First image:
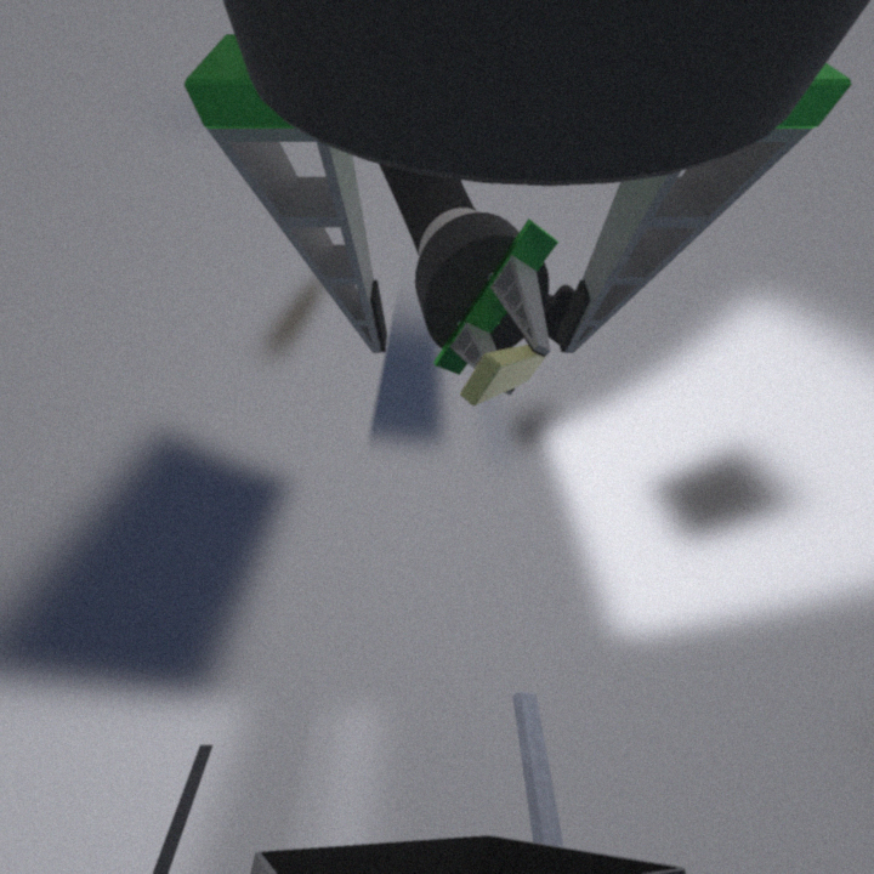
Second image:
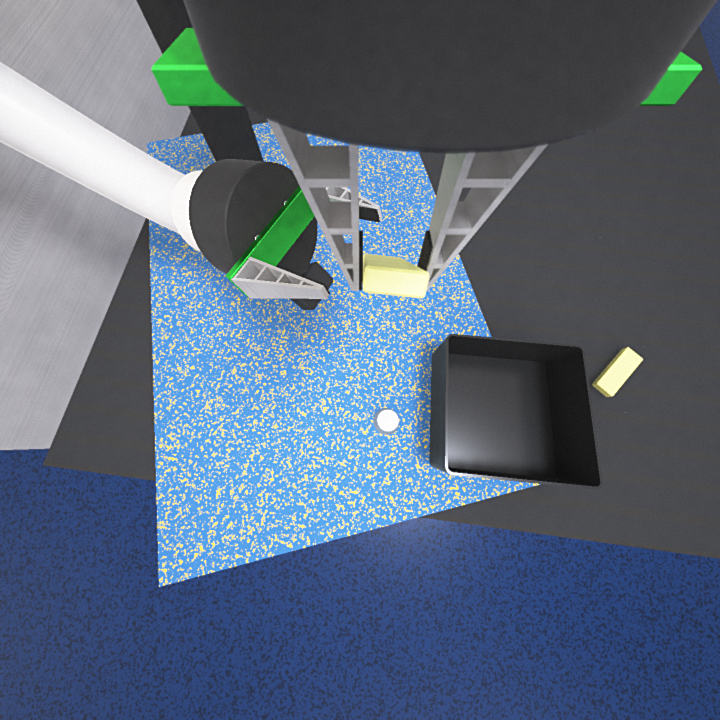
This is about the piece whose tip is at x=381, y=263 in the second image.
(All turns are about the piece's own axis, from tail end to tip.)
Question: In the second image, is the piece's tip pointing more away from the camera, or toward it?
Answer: Away

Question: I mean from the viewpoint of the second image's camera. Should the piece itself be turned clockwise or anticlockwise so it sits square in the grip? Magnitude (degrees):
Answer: Anticlockwise, 6°
